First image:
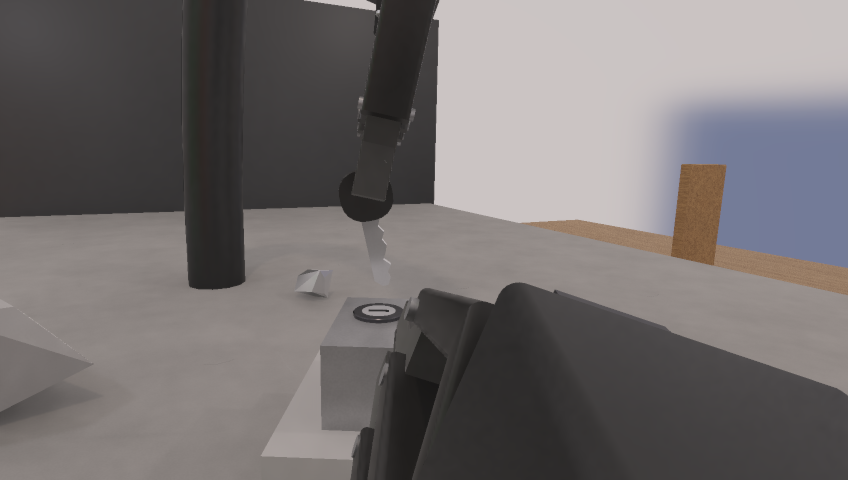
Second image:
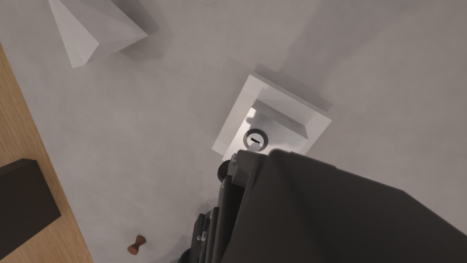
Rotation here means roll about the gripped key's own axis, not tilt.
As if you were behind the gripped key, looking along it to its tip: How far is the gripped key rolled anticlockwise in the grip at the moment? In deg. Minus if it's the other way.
-4
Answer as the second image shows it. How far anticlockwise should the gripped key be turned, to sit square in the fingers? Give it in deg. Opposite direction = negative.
4
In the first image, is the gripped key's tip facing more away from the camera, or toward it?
away
